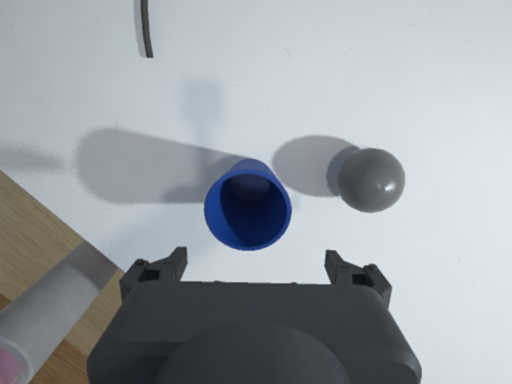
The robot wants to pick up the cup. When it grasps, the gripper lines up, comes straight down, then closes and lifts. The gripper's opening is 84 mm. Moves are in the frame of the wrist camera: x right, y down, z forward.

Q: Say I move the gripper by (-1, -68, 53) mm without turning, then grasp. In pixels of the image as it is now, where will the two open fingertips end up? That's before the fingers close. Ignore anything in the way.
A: (201, 155) and (308, 157)

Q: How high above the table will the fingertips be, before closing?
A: 72 mm

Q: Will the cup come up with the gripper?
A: No

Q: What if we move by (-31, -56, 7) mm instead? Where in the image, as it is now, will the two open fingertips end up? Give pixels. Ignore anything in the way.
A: (140, 164) and (272, 166)

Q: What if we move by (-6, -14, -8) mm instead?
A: (173, 233) and (316, 236)

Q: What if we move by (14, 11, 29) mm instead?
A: (215, 262) and (334, 264)

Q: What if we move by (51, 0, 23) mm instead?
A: (269, 248) and (391, 251)
